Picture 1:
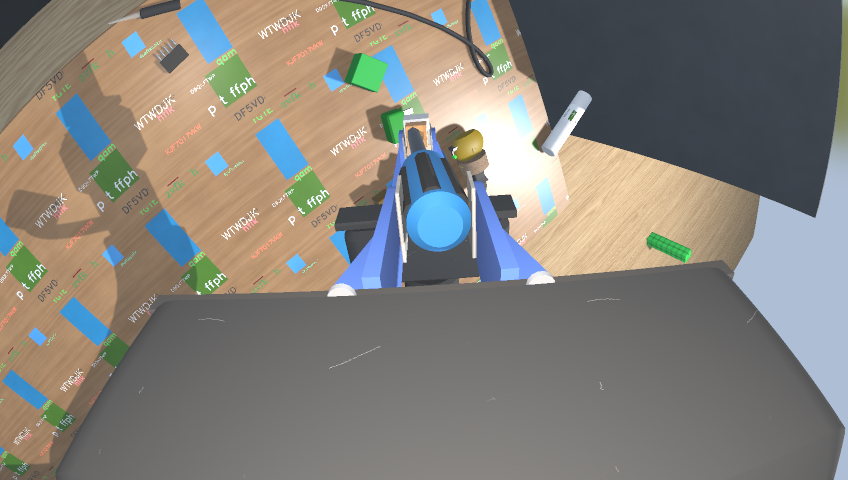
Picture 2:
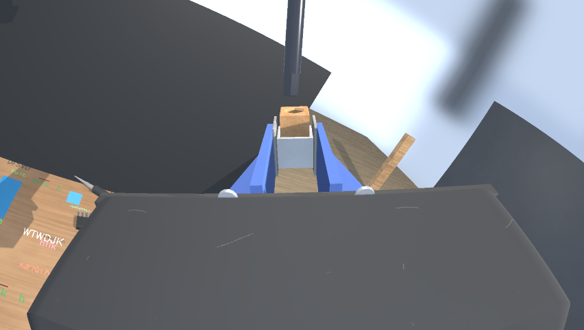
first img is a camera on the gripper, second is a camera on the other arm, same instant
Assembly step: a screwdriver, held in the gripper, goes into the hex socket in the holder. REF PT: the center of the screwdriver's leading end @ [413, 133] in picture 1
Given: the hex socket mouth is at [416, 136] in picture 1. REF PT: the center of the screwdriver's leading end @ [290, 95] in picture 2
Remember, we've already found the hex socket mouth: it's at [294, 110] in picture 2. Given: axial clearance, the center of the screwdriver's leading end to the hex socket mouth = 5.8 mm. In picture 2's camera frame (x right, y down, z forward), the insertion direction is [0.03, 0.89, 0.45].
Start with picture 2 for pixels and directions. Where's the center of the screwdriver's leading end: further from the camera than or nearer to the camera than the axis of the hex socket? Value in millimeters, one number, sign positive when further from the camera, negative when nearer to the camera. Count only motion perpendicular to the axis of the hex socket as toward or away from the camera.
4.1
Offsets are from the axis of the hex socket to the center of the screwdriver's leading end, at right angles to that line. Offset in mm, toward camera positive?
-4.1 mm
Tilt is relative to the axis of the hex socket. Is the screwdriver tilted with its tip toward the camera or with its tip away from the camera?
It's tilted 3° with its tip toward the camera.
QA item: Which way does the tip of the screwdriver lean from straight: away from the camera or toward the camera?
The tip leans 3° toward the camera.
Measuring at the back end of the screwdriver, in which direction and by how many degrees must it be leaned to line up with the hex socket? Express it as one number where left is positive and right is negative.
+5°
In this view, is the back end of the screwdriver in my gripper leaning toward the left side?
No
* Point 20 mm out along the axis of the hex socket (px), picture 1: [416, 147]
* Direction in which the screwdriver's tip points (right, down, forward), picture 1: [-0.09, -0.45, 0.89]
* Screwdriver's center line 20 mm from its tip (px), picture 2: [293, 50]
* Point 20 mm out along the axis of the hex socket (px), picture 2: [293, 64]
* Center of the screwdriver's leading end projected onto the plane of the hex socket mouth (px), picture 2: [290, 107]
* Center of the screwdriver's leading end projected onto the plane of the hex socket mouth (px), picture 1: [413, 130]
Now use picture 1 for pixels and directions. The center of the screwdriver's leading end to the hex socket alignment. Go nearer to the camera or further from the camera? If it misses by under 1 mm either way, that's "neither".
Further
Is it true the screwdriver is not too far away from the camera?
Yes
